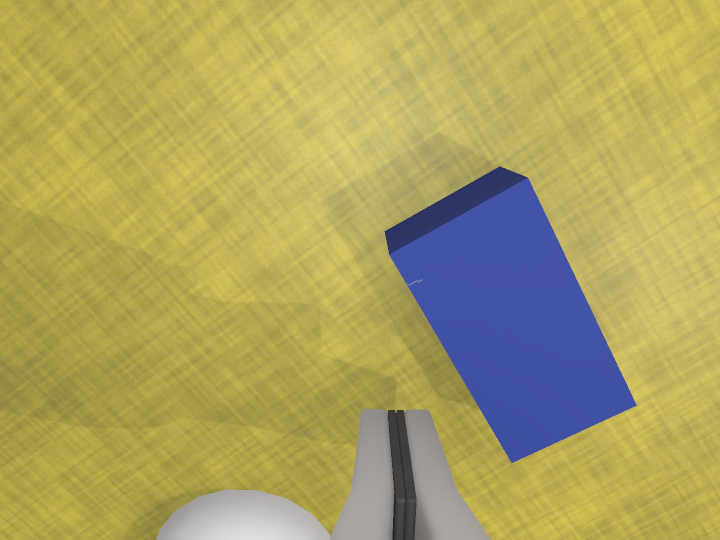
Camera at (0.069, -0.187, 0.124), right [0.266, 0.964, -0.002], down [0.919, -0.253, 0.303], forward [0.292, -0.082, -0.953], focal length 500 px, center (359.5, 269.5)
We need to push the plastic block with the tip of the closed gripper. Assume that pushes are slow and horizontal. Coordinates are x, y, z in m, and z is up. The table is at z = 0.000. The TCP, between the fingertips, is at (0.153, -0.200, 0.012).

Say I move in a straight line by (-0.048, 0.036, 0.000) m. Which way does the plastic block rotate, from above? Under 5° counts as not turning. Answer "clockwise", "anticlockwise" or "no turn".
clockwise

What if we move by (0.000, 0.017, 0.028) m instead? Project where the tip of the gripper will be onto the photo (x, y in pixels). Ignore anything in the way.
(482, 511)
